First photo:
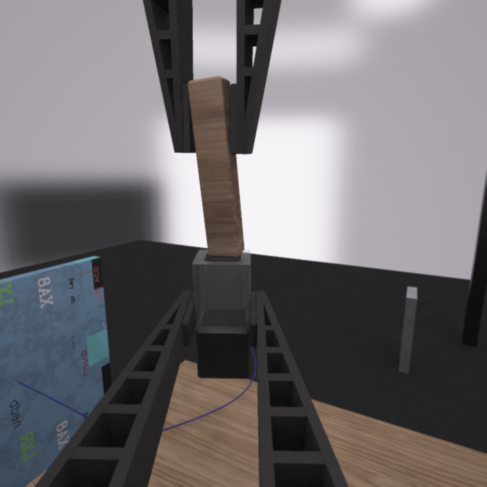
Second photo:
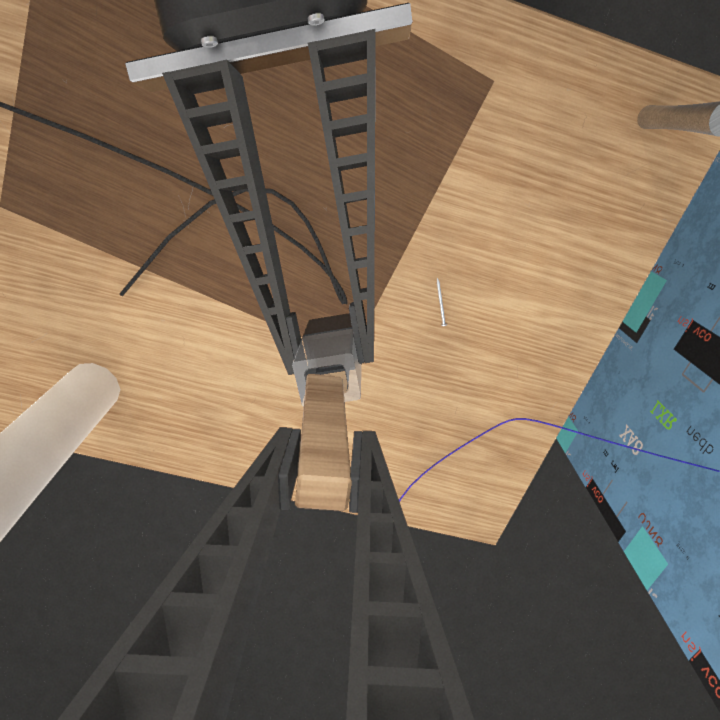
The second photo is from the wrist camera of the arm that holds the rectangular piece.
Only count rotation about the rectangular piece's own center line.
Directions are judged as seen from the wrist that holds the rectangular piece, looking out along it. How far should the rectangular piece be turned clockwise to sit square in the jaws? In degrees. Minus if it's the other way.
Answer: -6
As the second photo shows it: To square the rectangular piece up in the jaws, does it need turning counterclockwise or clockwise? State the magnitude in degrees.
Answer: 6 deg counterclockwise
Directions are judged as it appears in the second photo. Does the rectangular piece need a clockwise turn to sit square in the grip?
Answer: no
